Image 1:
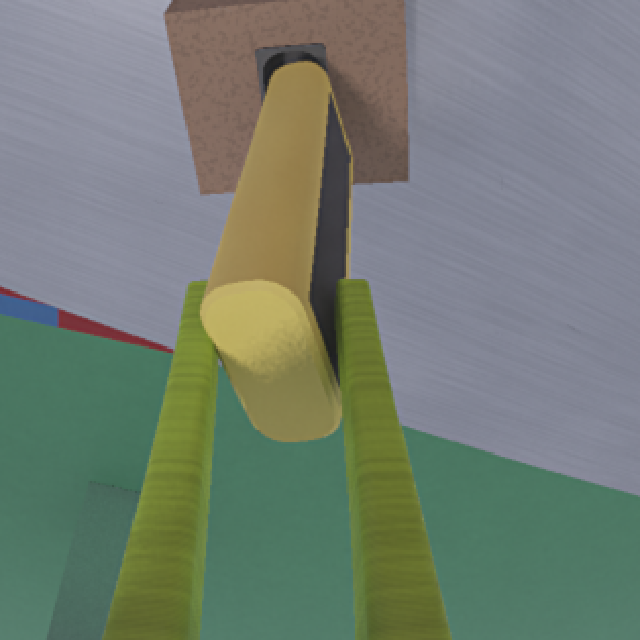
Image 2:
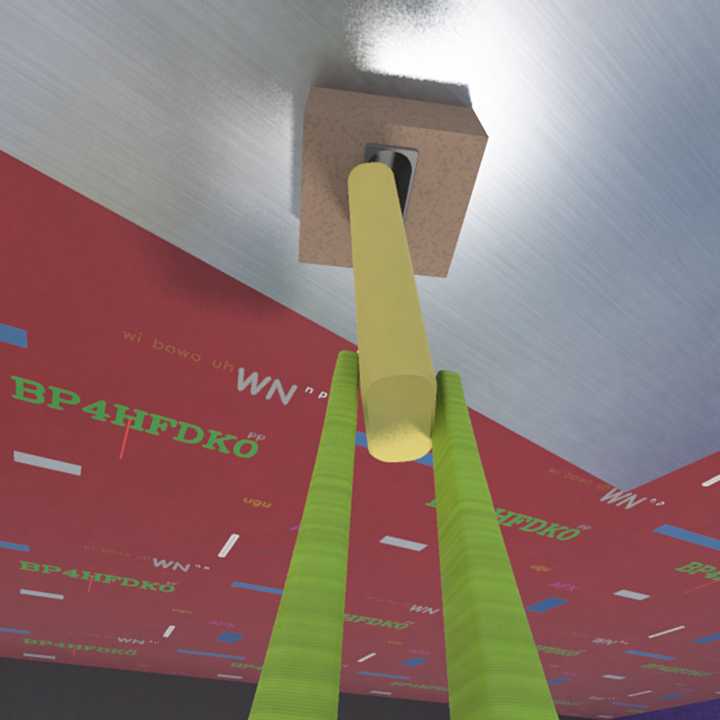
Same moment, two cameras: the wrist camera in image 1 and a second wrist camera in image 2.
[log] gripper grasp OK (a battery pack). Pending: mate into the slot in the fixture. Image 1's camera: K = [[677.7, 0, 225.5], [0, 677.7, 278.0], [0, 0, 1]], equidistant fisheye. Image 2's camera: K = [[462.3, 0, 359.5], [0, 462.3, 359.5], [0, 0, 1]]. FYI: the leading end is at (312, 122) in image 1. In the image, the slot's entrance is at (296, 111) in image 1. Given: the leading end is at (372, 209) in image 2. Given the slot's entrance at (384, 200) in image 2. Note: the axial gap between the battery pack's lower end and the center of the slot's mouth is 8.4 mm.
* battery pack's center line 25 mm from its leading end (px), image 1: (306, 163)
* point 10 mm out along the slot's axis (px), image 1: (296, 126)
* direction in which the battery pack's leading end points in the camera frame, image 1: [0.17, -0.61, 0.78]
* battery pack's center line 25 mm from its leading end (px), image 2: (377, 247)
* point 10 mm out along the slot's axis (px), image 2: (385, 212)
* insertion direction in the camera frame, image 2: [0.00, -0.70, 0.71]
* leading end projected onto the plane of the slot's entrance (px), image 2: (372, 199)
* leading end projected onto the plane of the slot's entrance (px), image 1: (312, 109)
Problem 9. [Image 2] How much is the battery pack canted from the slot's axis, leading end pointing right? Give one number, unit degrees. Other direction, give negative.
-3
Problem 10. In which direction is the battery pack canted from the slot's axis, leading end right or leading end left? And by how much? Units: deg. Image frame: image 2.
3° left
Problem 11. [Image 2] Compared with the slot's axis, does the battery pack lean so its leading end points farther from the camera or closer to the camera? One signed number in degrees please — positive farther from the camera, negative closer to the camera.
-3
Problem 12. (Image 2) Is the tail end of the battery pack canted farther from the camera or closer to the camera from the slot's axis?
farther
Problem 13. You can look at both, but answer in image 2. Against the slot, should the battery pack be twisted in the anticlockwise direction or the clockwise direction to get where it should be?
clockwise
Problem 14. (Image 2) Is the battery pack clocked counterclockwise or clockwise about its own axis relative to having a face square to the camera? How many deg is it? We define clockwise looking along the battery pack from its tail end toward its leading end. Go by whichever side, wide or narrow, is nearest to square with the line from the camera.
3° clockwise
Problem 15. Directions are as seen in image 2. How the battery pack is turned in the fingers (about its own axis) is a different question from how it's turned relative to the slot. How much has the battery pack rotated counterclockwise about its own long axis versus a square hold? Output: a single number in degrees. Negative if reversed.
+17
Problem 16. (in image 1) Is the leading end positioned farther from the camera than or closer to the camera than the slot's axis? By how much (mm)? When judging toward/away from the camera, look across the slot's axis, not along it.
1 mm closer
